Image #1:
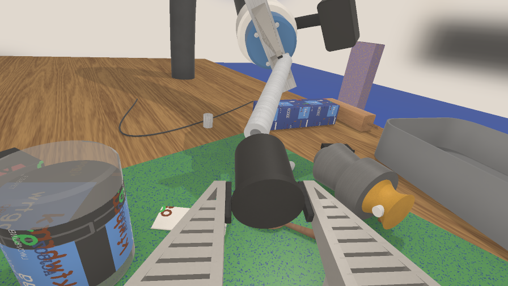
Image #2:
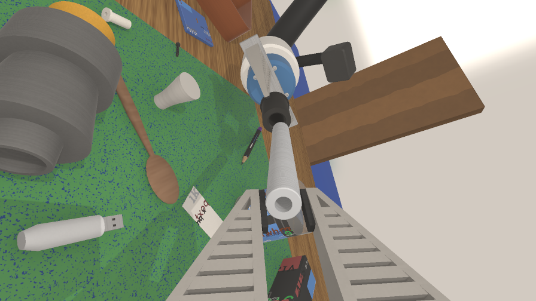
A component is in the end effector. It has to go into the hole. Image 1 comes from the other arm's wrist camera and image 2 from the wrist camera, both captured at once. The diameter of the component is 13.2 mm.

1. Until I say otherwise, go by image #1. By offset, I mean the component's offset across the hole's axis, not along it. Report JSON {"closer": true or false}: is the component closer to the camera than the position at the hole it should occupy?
{"closer": true}
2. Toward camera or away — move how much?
2 mm away from the camera.
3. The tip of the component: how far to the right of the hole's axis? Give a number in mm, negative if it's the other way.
-1
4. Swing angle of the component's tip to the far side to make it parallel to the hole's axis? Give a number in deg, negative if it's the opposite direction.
0
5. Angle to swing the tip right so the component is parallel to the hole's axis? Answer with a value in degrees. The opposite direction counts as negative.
18
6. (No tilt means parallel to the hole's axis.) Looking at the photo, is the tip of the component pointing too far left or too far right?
It's pointing too far left.
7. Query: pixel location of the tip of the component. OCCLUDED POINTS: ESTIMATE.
(255,134)
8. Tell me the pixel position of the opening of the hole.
(260,155)
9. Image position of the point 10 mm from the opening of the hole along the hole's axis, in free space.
(258,143)
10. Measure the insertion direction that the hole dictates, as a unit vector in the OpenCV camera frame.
[0.06, 0.57, -0.82]
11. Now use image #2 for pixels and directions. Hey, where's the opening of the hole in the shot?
(276,120)
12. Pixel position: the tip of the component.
(280,130)
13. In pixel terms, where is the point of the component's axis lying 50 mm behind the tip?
(281,148)
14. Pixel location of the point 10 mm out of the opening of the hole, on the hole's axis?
(277,126)
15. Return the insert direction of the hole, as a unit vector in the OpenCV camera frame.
[-0.03, -0.58, 0.82]
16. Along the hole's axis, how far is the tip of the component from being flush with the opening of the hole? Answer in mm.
16 mm
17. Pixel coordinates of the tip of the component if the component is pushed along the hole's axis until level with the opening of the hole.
(279,120)
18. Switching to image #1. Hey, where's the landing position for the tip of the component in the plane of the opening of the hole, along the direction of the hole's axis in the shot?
(258,151)
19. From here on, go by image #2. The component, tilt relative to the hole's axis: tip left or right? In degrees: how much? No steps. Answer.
right, 2°
